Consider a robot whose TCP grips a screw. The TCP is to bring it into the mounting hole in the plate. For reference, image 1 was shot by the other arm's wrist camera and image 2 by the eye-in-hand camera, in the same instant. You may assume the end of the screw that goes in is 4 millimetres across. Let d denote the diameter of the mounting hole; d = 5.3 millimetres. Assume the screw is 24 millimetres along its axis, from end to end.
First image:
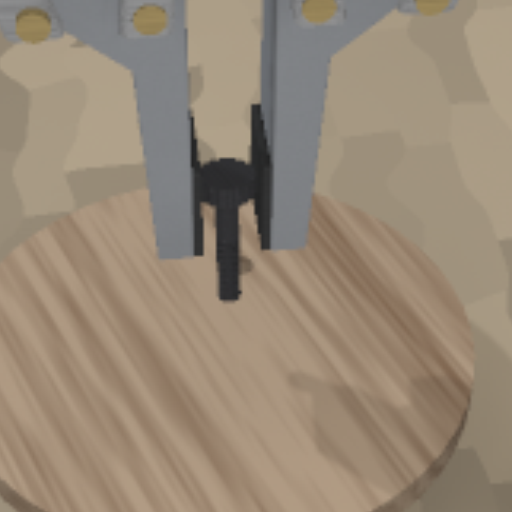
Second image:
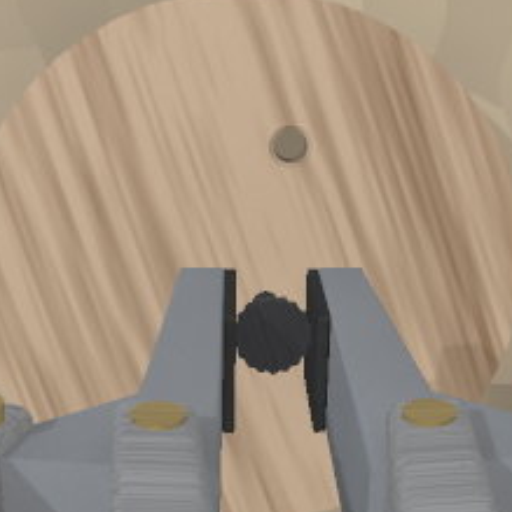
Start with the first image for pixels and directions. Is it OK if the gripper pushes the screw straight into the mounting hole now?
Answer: No. Tilt the screw's tail end 6° closer to the camera, pivoting on its leading end. Move the screw 0.0017 m right and 0.0223 m farther from the camera. Then push it straight in.
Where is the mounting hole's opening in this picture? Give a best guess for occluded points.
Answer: x=238, y=262
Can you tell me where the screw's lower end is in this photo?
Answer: x=229, y=295
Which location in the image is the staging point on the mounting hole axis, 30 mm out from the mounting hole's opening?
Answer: x=235, y=129
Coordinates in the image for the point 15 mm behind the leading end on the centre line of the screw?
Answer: x=227, y=221
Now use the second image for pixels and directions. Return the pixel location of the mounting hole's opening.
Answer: x=290, y=146
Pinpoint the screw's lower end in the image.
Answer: x=265, y=303
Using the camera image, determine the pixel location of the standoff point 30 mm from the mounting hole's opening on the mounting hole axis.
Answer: x=303, y=175
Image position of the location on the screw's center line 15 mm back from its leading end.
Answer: x=269, y=323
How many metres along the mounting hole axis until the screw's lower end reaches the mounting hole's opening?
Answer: 0.0124 m
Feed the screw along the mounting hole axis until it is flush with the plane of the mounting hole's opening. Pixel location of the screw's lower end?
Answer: x=263, y=282
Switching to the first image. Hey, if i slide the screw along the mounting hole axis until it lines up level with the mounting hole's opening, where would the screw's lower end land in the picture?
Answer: x=230, y=347
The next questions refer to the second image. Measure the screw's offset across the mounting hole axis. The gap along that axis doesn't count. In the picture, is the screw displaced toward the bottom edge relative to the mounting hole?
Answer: Yes
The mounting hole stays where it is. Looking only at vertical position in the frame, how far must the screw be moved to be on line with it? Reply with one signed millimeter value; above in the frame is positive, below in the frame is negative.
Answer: +22.0 mm
